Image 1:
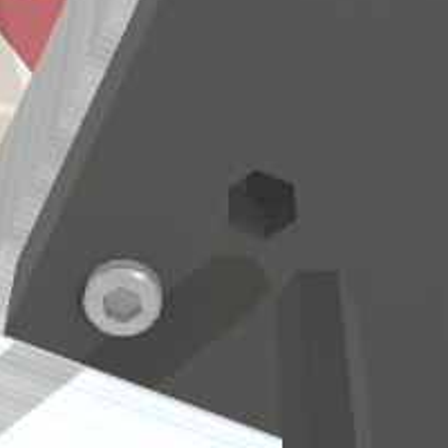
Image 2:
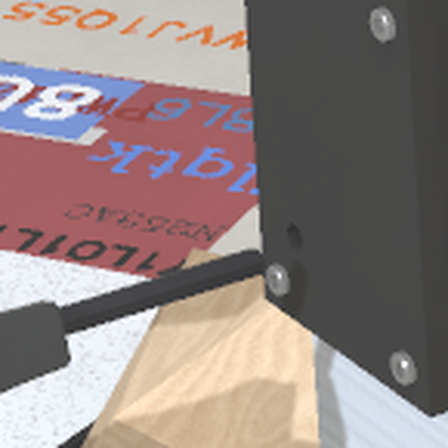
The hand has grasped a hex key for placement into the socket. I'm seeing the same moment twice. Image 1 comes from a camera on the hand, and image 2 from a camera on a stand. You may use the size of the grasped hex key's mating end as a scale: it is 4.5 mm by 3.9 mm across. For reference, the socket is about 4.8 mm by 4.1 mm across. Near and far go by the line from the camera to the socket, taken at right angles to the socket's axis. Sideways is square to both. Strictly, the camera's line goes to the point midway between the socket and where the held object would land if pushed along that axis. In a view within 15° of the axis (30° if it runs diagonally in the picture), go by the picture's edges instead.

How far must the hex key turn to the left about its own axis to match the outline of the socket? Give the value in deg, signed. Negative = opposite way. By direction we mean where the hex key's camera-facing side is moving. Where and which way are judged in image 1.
-21
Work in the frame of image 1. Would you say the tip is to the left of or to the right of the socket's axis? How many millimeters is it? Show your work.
Tip at (315, 298), socket at (260, 205)
Gap along the axis ≈ 8.4 mm
Pushed straight in, it lands at (309, 225)
Its miss has a component of 48.1 px to the right
Scale that way ≈ 16.92 px/mm
Offset = 48.1 / 16.92 = 2.8 mm
So: Right, 2.8 mm
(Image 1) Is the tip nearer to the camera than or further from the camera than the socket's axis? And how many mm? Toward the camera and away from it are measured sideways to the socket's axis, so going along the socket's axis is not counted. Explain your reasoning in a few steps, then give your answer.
Image 1: tip at (315, 298), socket at (260, 205)
Image 2: tip at (258, 260), socket at (295, 237)
Let g be the gap along the axis, d the offset away from image 1's camera, and s the offset to the right in image 1
s ≈ 2.8 mm
In image 1 it looks 5.2 mm out along the axis: 0.47 g + 0.88 d - 0.02 s = 5.2
In image 2 it looks 6.2 mm out along the axis: 0.89 g + 0.01 d - 0.45 s = 6.2
Solving: g = 8.4 mm, d = 1.5 mm
So: Further, 1.5 mm
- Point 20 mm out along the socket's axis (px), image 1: (267, 394)
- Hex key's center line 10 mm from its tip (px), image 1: (323, 399)
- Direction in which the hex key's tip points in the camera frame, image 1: [-0.03, -0.34, 0.94]
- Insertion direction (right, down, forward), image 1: [-0.03, -0.34, 0.94]
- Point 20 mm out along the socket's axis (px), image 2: (179, 273)
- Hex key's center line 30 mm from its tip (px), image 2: (79, 316)
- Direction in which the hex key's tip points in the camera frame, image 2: [0.89, -0.15, 0.44]
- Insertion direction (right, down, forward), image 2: [0.89, -0.15, 0.44]
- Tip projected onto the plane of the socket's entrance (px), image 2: (306, 245)
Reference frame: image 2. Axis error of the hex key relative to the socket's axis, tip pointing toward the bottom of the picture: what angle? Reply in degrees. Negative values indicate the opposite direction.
0
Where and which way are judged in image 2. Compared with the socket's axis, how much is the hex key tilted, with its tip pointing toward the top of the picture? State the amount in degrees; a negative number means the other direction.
0
